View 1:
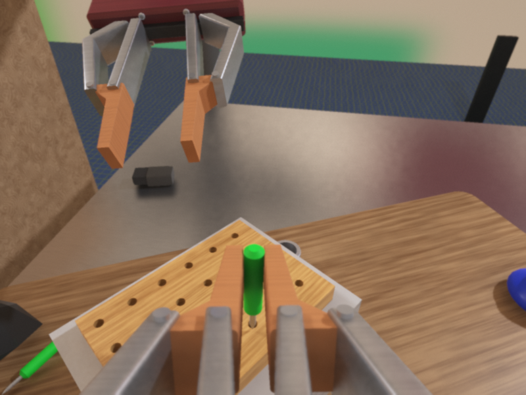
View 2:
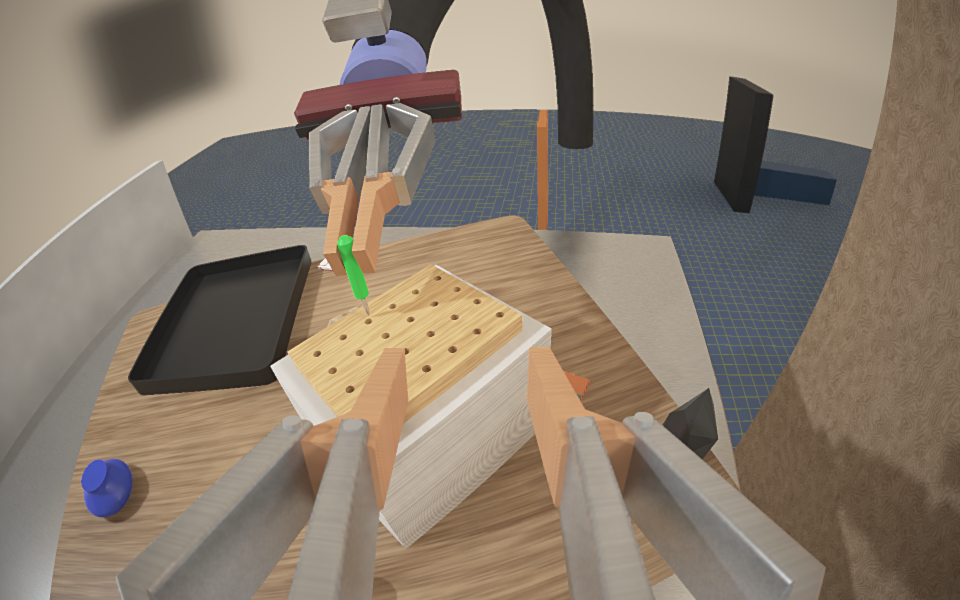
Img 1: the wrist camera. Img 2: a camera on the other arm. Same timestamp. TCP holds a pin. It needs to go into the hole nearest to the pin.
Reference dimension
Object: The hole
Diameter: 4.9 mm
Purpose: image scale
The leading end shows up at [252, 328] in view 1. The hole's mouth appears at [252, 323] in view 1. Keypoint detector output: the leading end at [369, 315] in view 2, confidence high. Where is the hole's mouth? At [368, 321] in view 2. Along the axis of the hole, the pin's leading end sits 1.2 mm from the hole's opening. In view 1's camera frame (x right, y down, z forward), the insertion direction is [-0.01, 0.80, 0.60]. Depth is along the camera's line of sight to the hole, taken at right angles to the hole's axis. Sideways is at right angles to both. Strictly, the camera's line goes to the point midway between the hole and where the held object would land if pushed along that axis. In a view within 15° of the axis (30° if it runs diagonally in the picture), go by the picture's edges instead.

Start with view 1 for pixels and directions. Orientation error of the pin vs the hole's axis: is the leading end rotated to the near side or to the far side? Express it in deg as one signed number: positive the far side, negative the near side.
-1.0
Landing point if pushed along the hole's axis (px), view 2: [369, 317]
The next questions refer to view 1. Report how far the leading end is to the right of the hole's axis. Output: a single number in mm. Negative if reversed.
-0.1
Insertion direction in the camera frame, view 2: [0.07, 0.79, 0.61]
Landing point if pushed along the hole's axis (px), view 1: [252, 330]
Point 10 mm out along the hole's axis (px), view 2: [364, 308]
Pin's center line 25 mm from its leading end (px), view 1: [253, 294]
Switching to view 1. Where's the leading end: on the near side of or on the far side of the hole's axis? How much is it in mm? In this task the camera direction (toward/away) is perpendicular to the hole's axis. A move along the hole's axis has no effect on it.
3.5 mm to the near side
